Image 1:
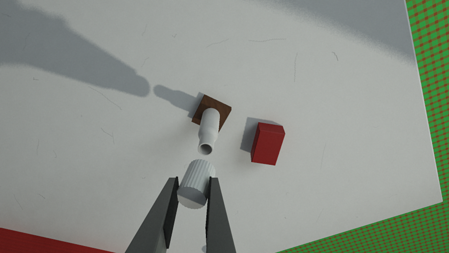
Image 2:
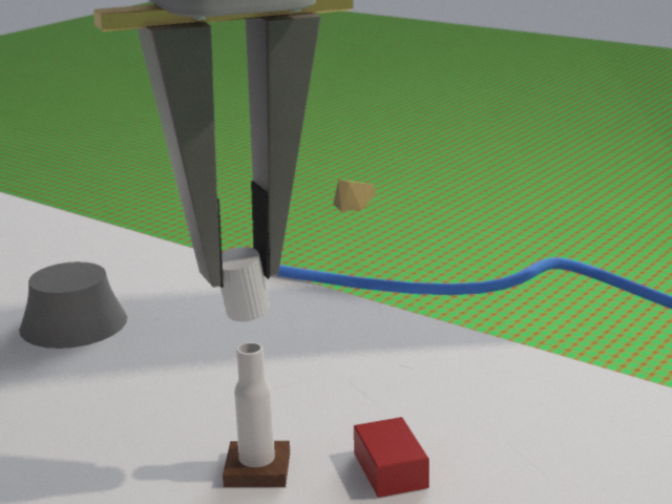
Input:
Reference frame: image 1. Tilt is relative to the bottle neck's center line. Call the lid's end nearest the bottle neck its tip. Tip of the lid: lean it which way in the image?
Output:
Left
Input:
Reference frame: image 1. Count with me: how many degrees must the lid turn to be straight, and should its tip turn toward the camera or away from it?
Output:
5 degrees, away from the camera.
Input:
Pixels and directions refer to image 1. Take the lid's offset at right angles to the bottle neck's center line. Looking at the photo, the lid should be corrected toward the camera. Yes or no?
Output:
Yes
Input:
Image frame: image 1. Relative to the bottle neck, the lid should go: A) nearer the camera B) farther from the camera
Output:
A
